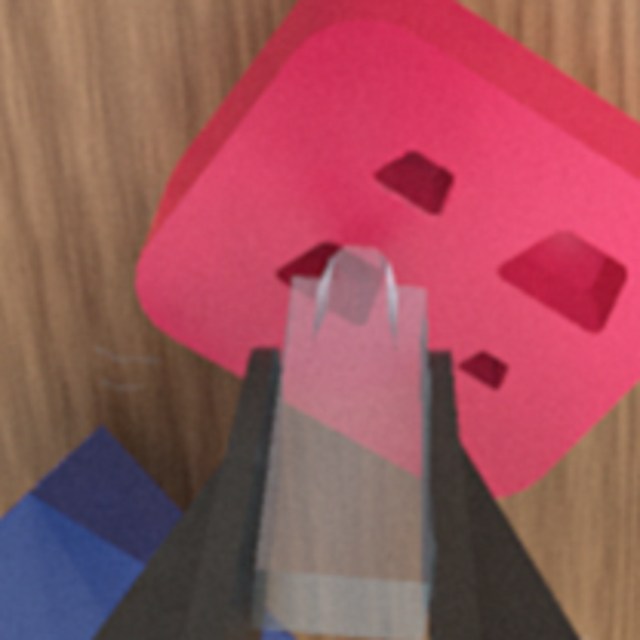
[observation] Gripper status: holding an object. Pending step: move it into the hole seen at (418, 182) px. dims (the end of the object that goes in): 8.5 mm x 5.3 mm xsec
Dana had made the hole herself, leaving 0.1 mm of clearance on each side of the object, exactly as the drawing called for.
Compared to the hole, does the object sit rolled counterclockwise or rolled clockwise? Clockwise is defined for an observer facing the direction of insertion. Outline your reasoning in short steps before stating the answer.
Across its leading end, its midline runs from [335, 257] to [384, 261]
Matched to the hole, that would run from [340, 247] to [379, 271]
So it's rolled about 30° counterclockwise
Final answer: counterclockwise
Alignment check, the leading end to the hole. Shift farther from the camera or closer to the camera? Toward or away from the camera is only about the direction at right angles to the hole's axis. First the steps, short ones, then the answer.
Leading end at [360, 259], hole at [418, 182]
Gap along the axis ≈ 2.3 mm
Pushed straight in, it lands at [360, 247]
Its miss has a component of 66.2 px farther from the camera
Scale that way ≈ 7.83 px/mm
Offset = 66.2 / 7.83 = 8.5 mm
Final answer: closer
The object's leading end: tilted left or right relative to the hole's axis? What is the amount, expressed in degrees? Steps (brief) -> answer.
Leading end at [360, 259]
30 mm back along its center line: [347, 487]
If it were straight, that would be at [347, 487]
The difference has a component of 0.0 px left
At about 12.11 px/mm, that's 0.0 / 12.11 = 0.0 mm
Its back end leans asin(0.0 / 30) = 0° that way
Final answer: 0°
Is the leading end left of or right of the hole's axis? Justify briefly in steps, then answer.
Leading end at [360, 259], hole at [418, 182]
Gap along the axis ≈ 2.3 mm
Pushed straight in, it lands at [360, 247]
Its miss has a component of 56.4 px left
Scale that way ≈ 9.19 px/mm
Offset = 56.4 / 9.19 = 6.1 mm
Final answer: left
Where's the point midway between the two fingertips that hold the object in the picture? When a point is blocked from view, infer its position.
[354, 382]
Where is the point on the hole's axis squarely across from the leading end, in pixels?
[418, 194]
